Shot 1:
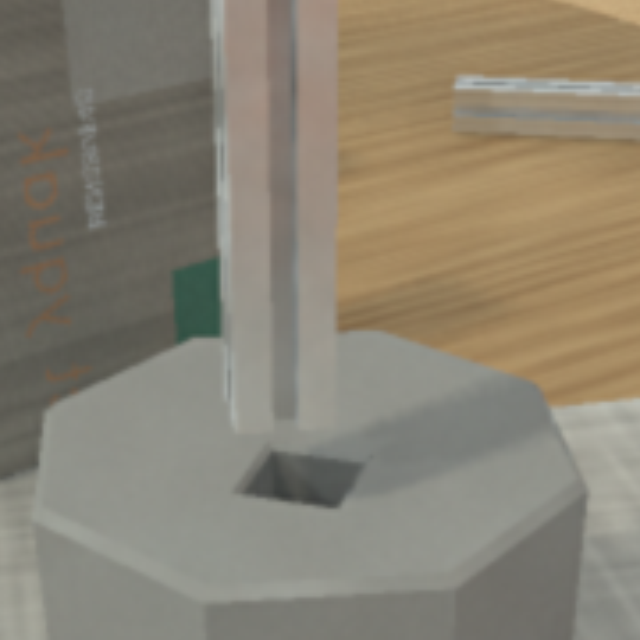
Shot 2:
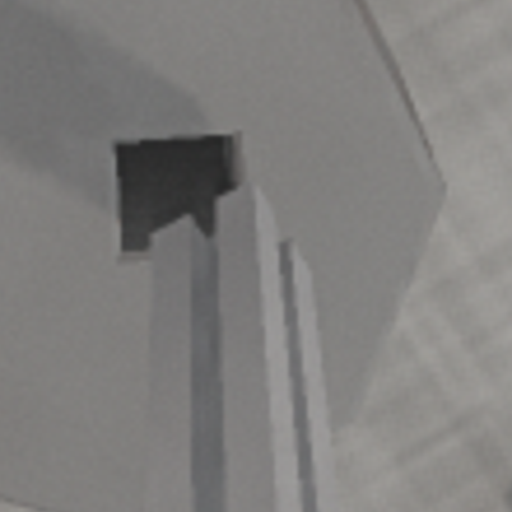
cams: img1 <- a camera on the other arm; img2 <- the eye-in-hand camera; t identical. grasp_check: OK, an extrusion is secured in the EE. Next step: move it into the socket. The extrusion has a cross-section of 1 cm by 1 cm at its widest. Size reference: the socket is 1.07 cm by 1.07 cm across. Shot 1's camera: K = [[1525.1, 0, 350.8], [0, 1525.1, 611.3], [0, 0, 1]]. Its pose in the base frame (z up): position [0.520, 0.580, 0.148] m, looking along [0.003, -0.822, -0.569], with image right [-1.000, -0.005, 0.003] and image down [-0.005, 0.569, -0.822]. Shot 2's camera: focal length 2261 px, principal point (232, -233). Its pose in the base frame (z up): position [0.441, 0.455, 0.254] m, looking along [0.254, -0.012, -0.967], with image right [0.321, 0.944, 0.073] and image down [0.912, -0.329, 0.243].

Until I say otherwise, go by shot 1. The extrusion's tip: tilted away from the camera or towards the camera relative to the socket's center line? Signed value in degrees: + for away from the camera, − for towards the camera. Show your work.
Tip at (278, 410)
30 mm back along its center line: (274, 111)
If it were straight, that would be at (270, 116)
The difference has a component of 4.9 px away from the camera
At about 3.27 px/mm, that's 4.9 / 3.27 = 1.5 mm
Its back end leans asin(1.5 / 30) = 3° that way, so its tip points towards the camera
Answer: -3
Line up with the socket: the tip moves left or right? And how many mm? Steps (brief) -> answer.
Tip at (278, 410), socket at (303, 474)
Gap along the axis ≈ 9.5 mm
Pushed straight in, it lands at (280, 490)
Its miss has a component of 22.8 px left
Scale that way ≈ 9.34 px/mm
Offset = 22.8 / 9.34 = 2.4 mm
Answer: Right, 2.4 mm
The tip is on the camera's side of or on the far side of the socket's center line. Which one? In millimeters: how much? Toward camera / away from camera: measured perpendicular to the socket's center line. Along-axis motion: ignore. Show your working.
Shot 1: tip at (278, 410), socket at (303, 474)
Shot 2: tip at (231, 252), socket at (177, 196)
Let g be the gap along the axis, d the offset away from shot 1's camera, and s the offset to the right in shot 1
s ≈ -2.4 mm
In shot 1 it looks 6.5 mm out along the axis: 0.87 g + 0.49 d = 6.5
In shot 2 it looks 4.1 mm across the axis (right is positive): -0.96 d - 0.27 s = 4.1
Solving: g = 9.5 mm, d = -3.6 mm
Answer: Camera's side, 3.6 mm
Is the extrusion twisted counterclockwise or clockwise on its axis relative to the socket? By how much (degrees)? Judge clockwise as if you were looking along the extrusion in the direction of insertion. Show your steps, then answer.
Across its tip, its midline runs from (230, 413) to (326, 407)
Matched to the socket, that would run from (232, 404) to (325, 416)
So it's rolled about 27° counterclockwise
Answer: Counterclockwise, 27°
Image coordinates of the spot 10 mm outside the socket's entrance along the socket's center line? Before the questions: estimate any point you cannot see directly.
(301, 390)
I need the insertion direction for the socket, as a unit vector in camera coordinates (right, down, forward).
[0.00, 0.82, 0.57]
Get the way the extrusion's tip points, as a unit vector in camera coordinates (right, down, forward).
[-0.01, 0.85, 0.53]
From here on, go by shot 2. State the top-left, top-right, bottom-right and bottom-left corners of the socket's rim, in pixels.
(114, 146), (234, 136), (239, 246), (121, 255)
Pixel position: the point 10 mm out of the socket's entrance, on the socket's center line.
(183, 246)
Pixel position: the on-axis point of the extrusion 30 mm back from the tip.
(240, 440)
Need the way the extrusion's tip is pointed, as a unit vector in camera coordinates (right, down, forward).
[-0.02, -0.25, 0.97]
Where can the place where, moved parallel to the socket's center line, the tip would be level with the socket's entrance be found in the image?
(224, 205)
